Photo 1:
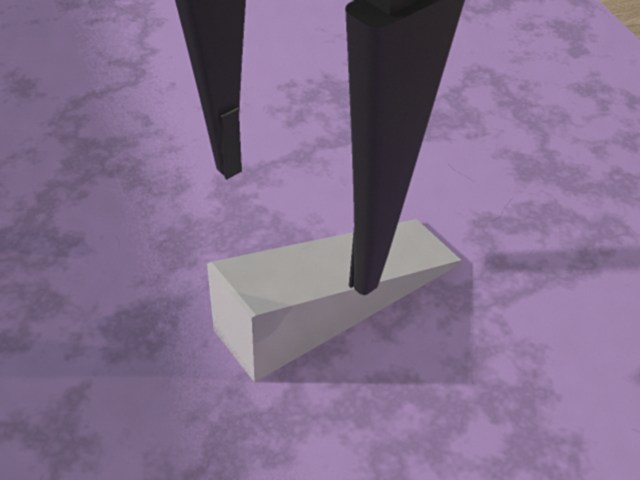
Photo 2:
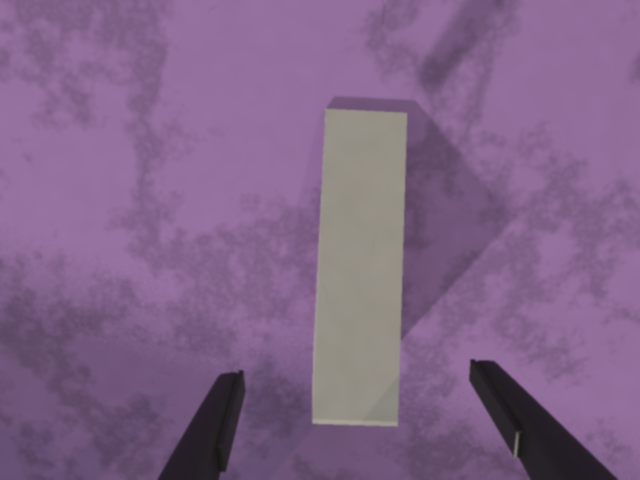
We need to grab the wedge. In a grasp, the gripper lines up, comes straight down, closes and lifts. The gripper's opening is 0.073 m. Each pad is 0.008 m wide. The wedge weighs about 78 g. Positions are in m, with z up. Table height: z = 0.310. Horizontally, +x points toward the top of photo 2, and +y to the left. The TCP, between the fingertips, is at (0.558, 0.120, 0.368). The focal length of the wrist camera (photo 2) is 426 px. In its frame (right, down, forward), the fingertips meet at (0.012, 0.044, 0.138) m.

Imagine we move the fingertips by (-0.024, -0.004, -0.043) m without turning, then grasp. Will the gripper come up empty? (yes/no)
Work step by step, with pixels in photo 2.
Open fingertips: (272, 369) and (439, 361)
Their height above the table: 0.015 m
Way in: clear.
The fingers overlap it by 0.028 m from their tips.
Width at the pads: 0.032 m
Once gripped, the pads press on it head-on.
Weight: about 78 g
Center of mass: (355, 295), 0.033 m horizontally from the middle of where it's gripped
The pads can hold that.
Answer: no

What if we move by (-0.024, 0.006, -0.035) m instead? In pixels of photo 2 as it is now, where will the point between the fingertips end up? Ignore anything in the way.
(333, 377)

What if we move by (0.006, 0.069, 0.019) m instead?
(116, 397)

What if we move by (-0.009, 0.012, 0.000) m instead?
(319, 399)

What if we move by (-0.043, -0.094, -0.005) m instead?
(608, 466)

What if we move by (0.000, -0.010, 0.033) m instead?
(409, 451)

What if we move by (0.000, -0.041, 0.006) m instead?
(490, 385)

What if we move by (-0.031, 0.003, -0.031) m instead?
(341, 396)
